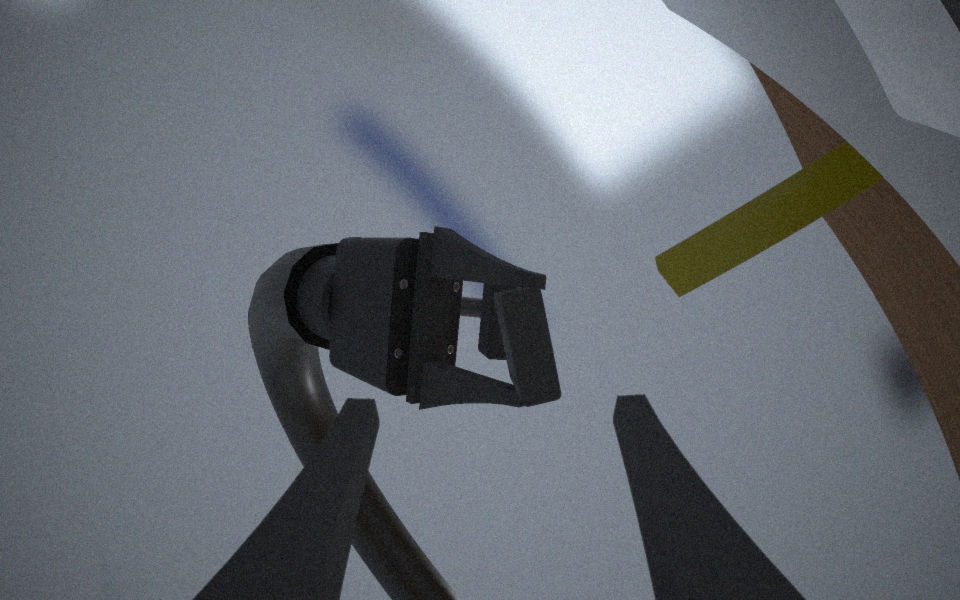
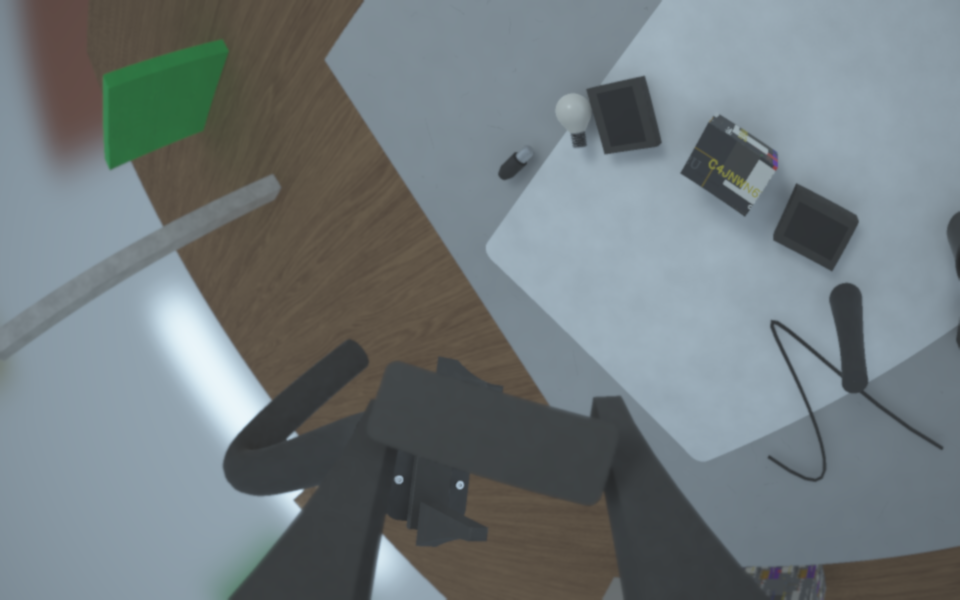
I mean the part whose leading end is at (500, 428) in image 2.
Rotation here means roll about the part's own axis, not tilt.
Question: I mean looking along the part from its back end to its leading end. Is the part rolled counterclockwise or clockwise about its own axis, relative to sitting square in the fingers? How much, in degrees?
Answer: Clockwise, 17°
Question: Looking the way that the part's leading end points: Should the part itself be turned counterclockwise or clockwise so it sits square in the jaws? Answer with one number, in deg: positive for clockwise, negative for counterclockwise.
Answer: -17
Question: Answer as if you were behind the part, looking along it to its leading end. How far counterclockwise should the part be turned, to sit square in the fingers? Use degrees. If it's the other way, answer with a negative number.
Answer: 17
